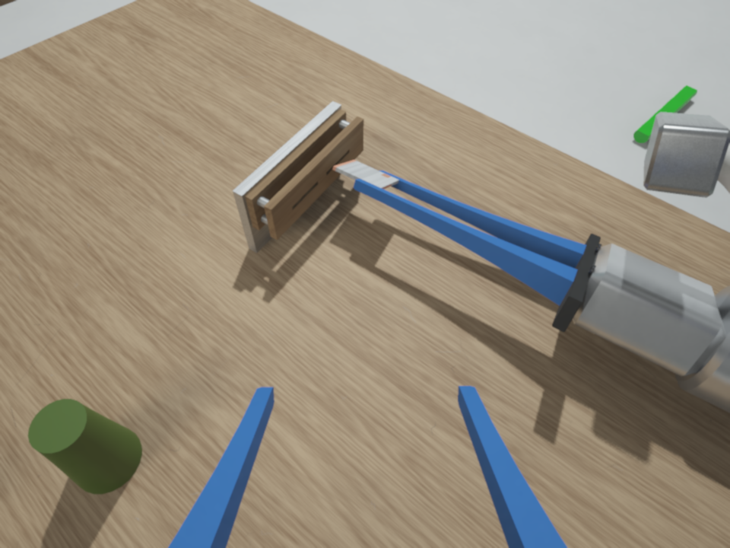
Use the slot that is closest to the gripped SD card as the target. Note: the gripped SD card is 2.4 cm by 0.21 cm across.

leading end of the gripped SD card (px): [343, 164]
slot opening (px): [338, 162]
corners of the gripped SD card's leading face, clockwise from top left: [333, 166], [353, 159], [352, 162], [332, 169]
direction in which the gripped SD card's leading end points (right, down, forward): [-0.84, -0.44, 0.30]
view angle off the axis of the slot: 64°
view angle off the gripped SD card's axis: 65°
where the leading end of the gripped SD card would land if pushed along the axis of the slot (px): [337, 161]
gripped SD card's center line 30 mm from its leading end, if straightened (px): [386, 184]
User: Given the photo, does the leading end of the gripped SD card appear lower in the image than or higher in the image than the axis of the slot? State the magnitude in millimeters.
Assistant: higher, 0.1 mm
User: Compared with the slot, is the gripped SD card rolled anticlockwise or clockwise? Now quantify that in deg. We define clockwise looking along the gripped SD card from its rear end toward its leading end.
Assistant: clockwise, 27°
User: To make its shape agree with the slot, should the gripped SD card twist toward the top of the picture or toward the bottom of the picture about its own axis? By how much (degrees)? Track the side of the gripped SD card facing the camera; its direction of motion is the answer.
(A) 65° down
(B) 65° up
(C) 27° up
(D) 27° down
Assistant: D
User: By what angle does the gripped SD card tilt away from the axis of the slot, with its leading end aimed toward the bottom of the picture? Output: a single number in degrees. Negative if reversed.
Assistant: 0
